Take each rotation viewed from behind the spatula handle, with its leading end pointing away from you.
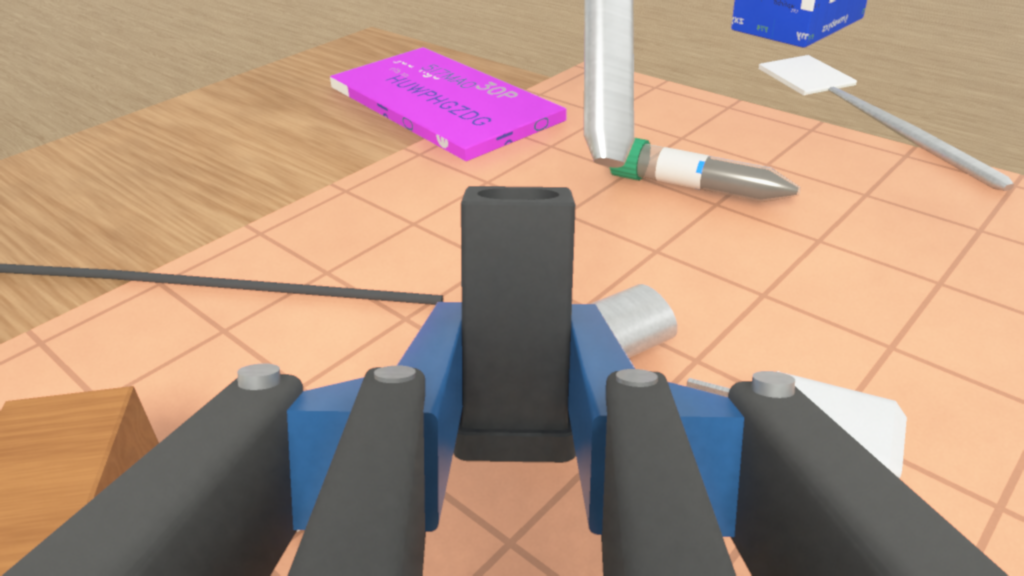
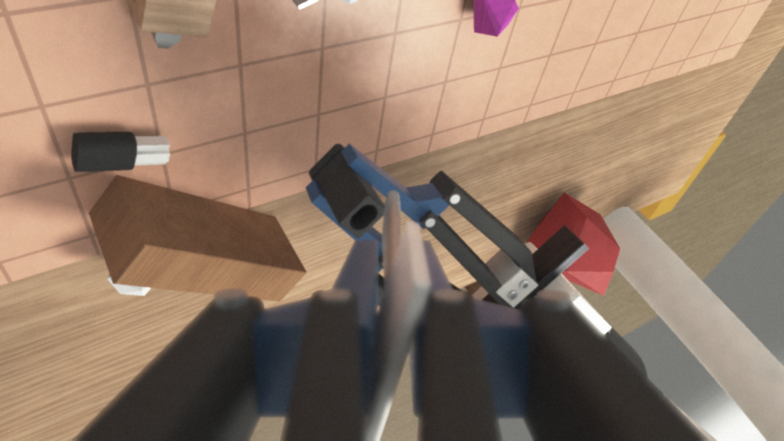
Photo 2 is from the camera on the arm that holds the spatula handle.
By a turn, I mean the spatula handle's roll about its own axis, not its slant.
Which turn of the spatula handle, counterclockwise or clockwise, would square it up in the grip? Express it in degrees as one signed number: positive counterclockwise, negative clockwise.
+17
